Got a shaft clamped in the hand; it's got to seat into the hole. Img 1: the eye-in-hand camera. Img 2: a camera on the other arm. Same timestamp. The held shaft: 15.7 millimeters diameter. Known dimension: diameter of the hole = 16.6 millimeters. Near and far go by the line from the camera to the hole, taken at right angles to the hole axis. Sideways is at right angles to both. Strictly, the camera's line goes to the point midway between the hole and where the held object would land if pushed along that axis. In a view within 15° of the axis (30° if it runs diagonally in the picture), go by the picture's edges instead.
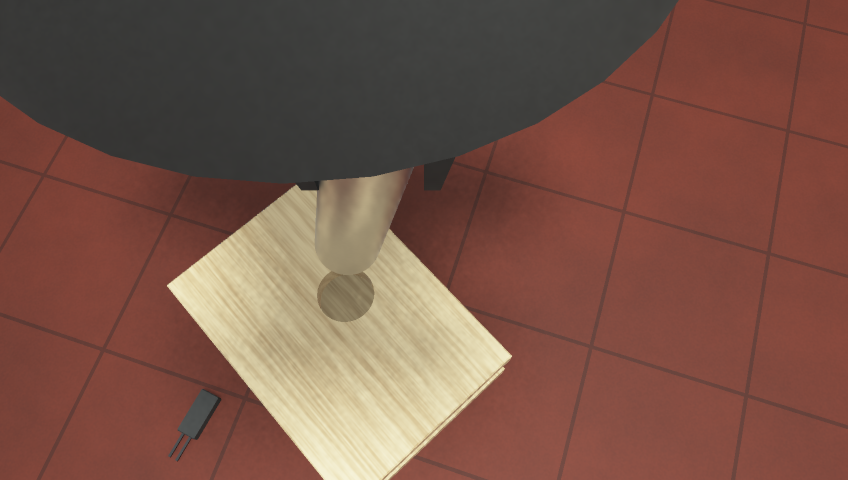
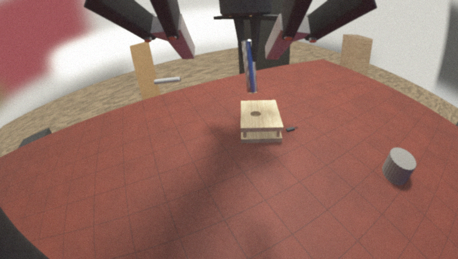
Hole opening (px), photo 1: (345, 294)
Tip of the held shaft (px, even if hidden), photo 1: (347, 245)
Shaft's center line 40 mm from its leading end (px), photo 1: (359, 188)
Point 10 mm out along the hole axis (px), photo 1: (341, 283)
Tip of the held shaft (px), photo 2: (252, 92)
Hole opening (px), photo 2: (255, 113)
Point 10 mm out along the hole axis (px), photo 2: (255, 108)
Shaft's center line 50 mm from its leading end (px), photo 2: (249, 58)
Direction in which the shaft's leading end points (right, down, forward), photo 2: [0.12, 0.90, 0.41]
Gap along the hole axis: 35.2 mm
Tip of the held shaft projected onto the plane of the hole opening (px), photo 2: (252, 113)
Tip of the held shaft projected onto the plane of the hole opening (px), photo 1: (360, 288)

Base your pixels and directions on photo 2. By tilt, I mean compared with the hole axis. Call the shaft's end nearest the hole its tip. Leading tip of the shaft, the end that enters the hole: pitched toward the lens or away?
Toward the lens

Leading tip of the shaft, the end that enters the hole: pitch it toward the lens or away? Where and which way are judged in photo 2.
Away

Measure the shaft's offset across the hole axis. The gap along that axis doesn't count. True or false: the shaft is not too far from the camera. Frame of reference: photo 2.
False
